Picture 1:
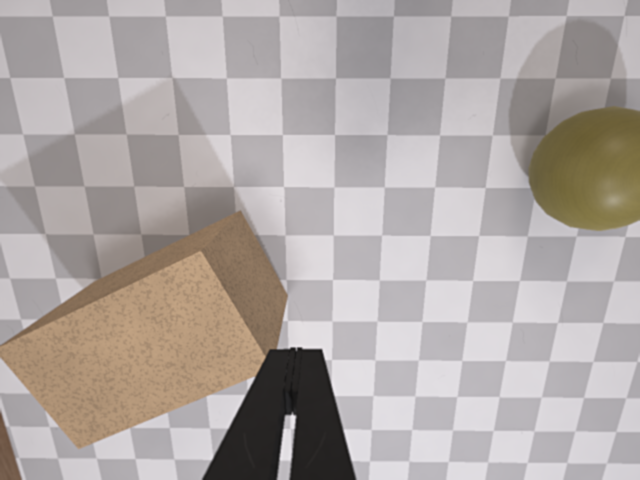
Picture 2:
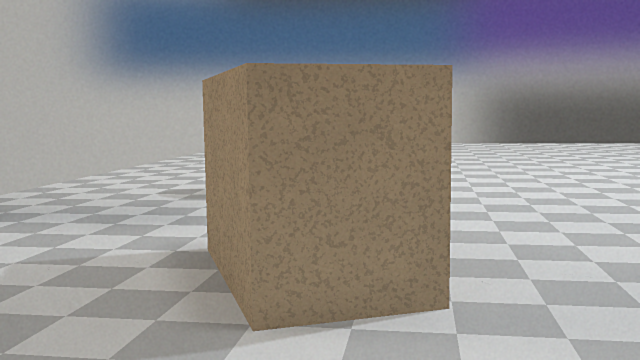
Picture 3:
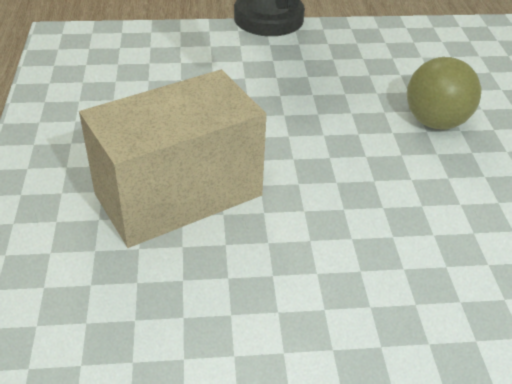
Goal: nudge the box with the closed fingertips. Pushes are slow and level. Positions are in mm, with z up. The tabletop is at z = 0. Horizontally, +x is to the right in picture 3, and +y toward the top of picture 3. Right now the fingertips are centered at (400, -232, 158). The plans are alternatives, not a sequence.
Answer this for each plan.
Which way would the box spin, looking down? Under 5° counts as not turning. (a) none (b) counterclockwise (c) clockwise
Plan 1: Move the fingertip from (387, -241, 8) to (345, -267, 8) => a
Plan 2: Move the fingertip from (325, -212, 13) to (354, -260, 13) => c
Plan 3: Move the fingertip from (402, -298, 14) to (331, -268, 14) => b
